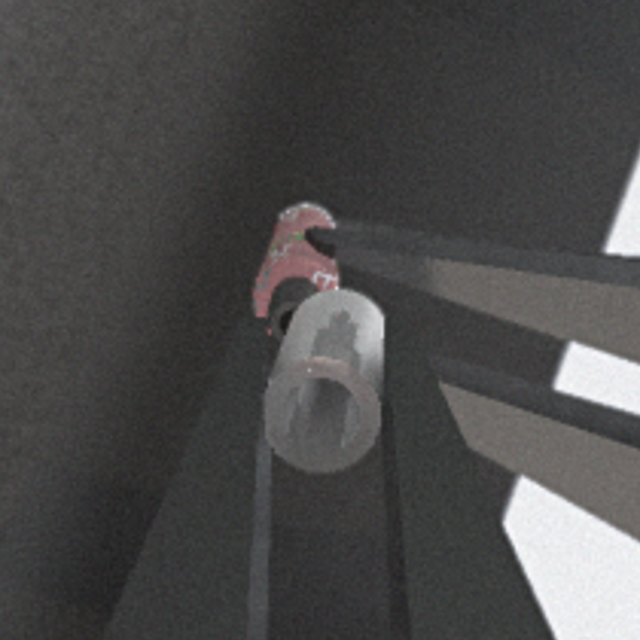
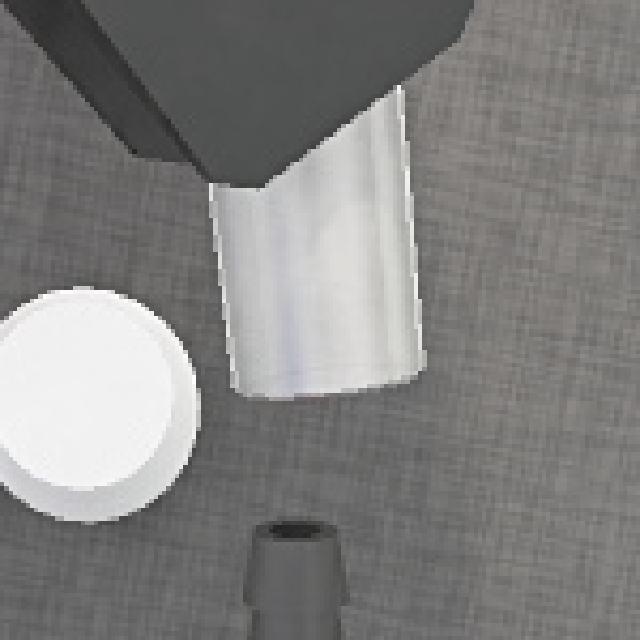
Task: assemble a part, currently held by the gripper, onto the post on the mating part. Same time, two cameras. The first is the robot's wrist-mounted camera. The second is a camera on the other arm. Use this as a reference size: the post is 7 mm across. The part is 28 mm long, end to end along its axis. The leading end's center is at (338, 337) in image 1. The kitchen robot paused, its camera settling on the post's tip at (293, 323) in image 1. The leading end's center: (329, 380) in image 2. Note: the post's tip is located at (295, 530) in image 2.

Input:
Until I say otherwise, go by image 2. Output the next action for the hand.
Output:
Tilt the part's rear end 6° to the right, pivoting on its leading end. Shift the part 2.0 mm to the left and 5.0 mm further from the camera. Then push it straight on.
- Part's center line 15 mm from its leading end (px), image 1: (329, 375)
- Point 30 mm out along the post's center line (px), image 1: (286, 372)
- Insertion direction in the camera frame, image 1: [0.01, -0.11, 0.99]
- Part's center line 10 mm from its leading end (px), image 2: (310, 203)
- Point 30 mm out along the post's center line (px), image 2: (295, 17)
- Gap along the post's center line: 10.6 mm
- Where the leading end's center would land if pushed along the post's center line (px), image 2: (327, 553)
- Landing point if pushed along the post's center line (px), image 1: (337, 322)
